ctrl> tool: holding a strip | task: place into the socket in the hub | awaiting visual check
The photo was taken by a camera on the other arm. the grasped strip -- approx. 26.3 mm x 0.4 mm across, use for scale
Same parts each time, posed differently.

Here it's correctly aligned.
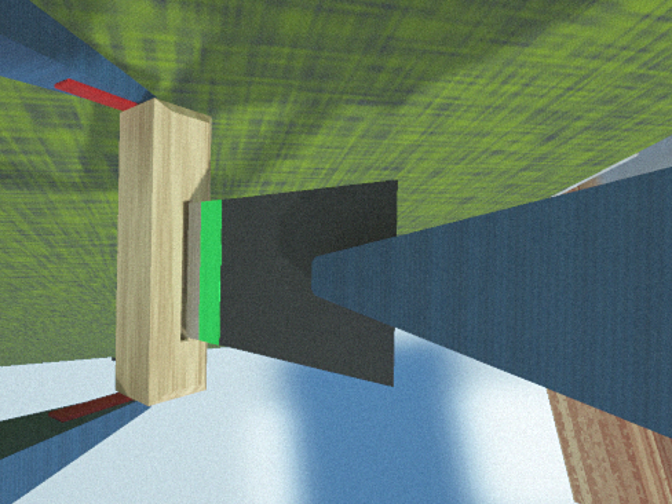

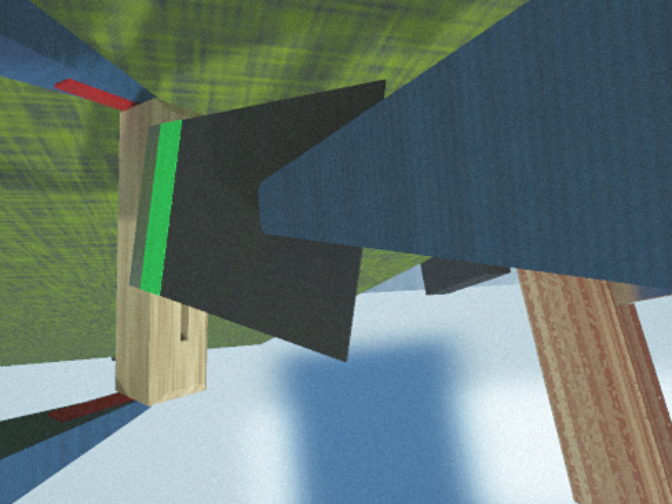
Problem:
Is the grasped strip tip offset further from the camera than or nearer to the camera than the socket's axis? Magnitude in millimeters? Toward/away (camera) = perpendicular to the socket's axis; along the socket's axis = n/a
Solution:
Nearer, 12.6 mm

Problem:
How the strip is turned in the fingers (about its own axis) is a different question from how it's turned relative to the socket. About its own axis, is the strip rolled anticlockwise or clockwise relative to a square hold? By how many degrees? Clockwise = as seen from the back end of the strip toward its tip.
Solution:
Clockwise, 6°

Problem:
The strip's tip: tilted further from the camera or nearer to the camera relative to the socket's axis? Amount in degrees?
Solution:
Further, 3°
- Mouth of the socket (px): x=186, y=270
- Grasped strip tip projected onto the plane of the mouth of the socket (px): x=123, y=208

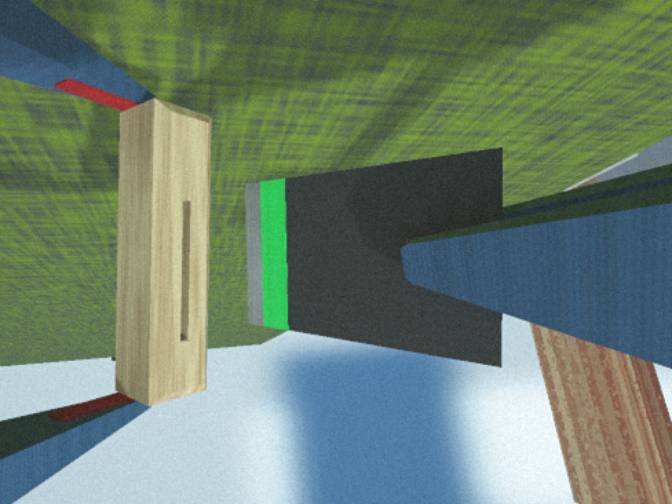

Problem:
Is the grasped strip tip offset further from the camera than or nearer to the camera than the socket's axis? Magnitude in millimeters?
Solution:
Further, 5.3 mm

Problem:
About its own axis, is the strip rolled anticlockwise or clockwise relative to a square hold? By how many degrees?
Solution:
Clockwise, 17°

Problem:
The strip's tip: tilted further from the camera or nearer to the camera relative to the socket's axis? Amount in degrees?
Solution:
0°
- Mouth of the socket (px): x=186, y=270
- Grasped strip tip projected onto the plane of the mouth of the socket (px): x=209, y=253

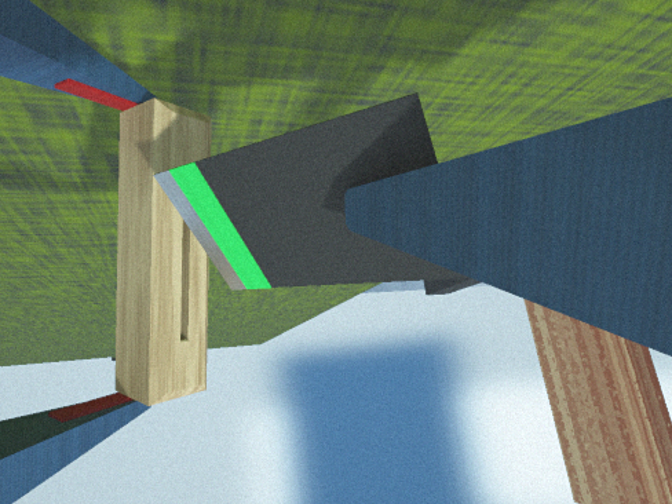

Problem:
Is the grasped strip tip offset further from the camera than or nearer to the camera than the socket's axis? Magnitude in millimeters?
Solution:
Nearer, 2.8 mm

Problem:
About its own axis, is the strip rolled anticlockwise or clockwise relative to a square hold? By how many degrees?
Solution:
Anticlockwise, 30°

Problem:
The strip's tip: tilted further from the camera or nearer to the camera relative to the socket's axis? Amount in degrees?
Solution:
Nearer, 6°
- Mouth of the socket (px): x=186, y=270
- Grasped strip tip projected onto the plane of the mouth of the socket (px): x=174, y=237

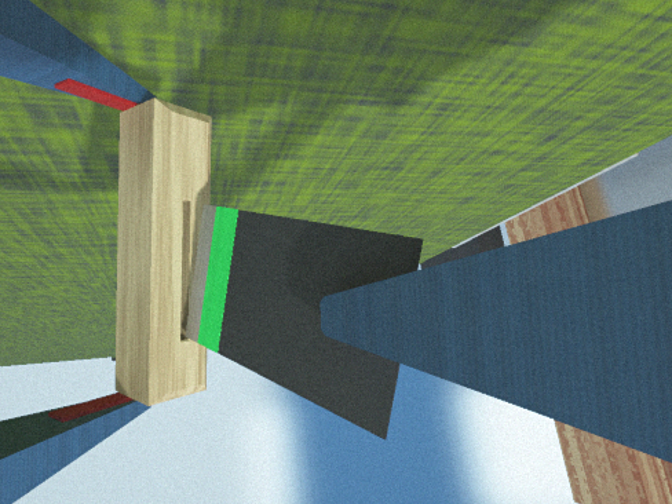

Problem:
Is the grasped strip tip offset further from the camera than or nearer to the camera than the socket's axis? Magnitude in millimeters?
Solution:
Further, 0.4 mm

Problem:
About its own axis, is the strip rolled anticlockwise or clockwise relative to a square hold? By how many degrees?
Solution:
0°

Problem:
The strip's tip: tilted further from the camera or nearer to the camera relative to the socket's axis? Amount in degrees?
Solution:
Nearer, 1°
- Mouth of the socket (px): x=186, y=270
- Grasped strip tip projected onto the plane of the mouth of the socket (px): x=188, y=270

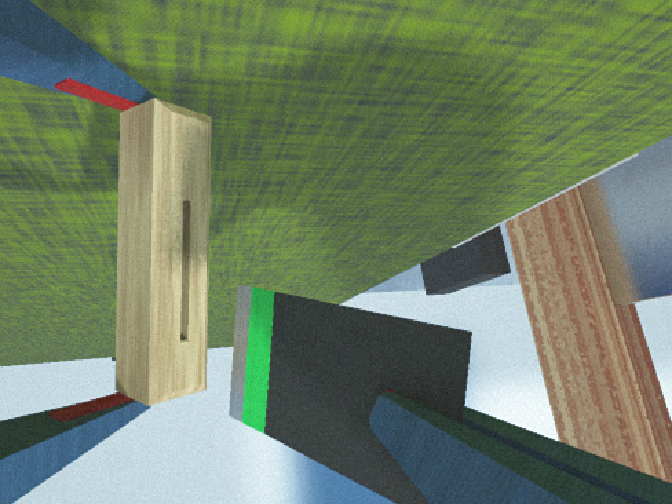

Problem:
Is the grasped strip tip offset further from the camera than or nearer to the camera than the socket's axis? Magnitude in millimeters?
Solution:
Further, 9.4 mm

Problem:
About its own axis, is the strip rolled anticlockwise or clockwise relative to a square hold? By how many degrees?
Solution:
0°
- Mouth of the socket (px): x=186, y=270
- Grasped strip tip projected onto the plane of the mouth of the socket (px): x=210, y=344

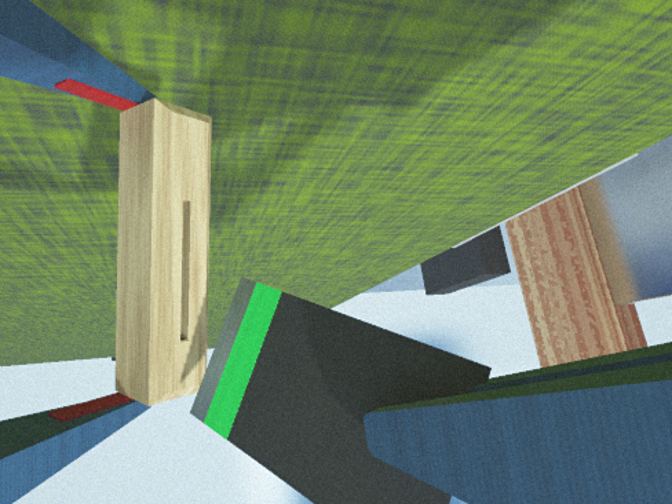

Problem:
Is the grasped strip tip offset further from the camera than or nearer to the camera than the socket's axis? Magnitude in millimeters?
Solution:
Further, 3.1 mm

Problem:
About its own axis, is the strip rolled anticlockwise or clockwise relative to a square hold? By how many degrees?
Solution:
Clockwise, 18°

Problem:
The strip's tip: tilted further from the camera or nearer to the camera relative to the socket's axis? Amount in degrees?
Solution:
Nearer, 5°
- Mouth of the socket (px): x=186, y=270
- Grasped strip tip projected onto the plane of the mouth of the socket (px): x=187, y=336

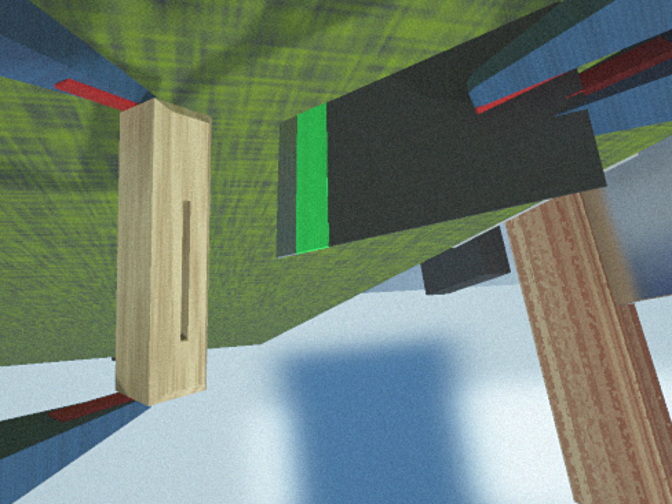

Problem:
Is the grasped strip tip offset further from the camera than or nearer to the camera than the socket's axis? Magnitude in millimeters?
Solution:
Further, 6.2 mm

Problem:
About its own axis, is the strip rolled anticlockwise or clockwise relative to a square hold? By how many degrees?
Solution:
Anticlockwise, 31°

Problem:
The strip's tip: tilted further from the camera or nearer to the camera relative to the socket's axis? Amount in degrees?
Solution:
Nearer, 8°
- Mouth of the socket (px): x=186, y=270
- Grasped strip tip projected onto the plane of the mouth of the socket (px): x=208, y=195
